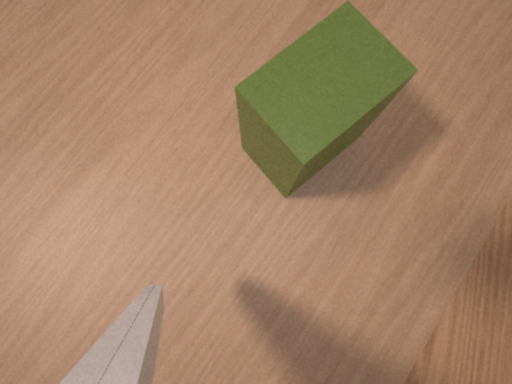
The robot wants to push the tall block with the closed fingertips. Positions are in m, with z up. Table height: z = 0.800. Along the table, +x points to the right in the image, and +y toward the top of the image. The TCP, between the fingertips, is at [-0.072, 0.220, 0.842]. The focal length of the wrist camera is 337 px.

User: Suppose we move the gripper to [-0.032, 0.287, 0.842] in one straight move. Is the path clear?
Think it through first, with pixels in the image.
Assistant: Path of the gripper's tip: [157, 293] to [276, 107]
Height above the table: 0.042 m to 0.042 m
After 0.061 m, a finger hits the tall block at [259, 132].
Answer: No.
